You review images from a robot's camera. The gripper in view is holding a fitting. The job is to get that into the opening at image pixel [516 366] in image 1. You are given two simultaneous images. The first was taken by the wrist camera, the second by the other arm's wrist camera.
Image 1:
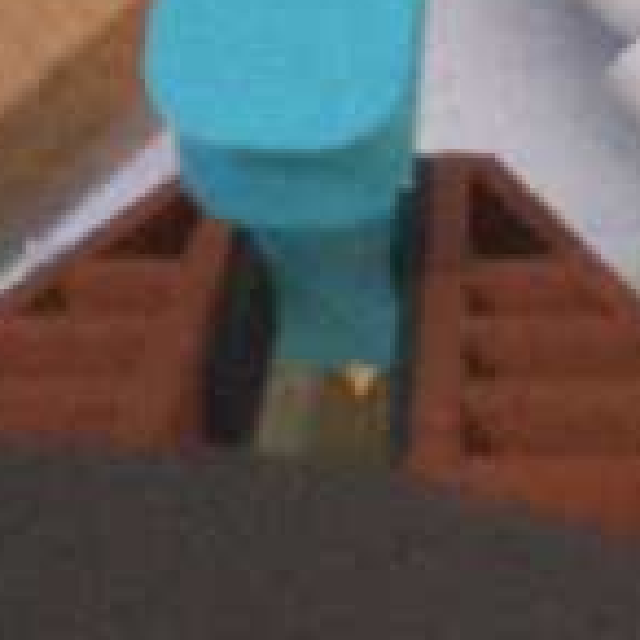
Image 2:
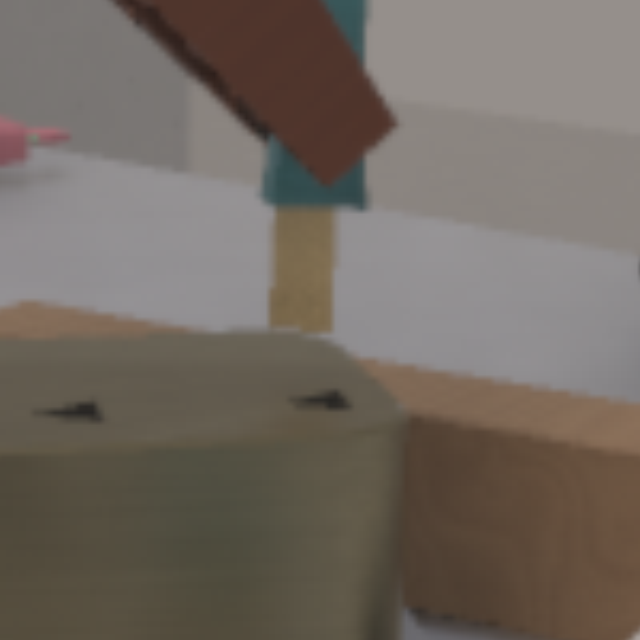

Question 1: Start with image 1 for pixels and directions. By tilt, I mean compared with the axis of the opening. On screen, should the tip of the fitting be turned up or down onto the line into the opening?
up
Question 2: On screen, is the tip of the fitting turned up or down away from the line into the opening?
down
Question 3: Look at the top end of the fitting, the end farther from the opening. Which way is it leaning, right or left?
Left
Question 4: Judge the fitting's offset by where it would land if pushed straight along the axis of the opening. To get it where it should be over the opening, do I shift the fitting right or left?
right
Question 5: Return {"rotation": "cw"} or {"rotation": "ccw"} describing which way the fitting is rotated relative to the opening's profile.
{"rotation": "cw"}
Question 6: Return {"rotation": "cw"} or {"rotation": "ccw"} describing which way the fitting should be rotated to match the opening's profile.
{"rotation": "ccw"}
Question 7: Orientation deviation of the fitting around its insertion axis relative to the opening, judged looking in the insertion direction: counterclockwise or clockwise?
clockwise
